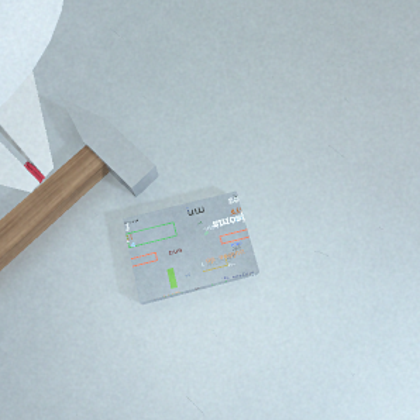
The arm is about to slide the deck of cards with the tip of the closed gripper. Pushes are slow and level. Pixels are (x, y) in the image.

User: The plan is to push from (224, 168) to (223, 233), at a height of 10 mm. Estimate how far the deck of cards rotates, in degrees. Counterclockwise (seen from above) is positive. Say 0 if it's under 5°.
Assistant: -29
